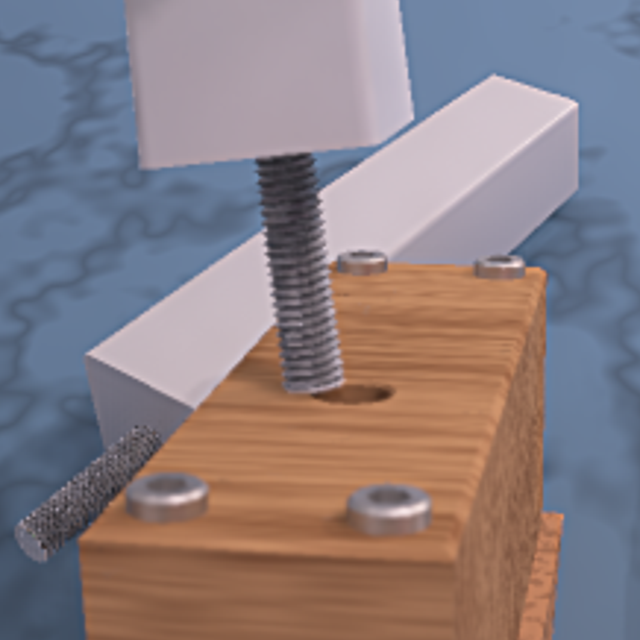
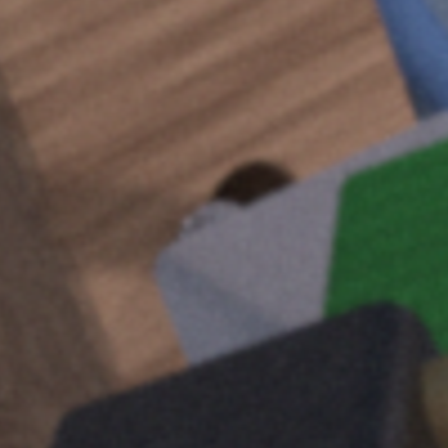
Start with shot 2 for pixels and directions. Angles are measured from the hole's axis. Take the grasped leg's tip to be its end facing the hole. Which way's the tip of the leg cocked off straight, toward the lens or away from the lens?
Away
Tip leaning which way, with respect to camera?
Away from the camera.
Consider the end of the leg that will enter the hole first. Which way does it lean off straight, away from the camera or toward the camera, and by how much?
Away from the camera, 5°
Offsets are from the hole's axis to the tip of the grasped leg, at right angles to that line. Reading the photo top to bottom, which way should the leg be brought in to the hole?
Toward the top
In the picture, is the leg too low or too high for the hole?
It's too low in the picture.
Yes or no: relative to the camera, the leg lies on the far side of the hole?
No
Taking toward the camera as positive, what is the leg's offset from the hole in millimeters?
2.4 mm
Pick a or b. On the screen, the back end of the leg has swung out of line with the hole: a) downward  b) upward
a
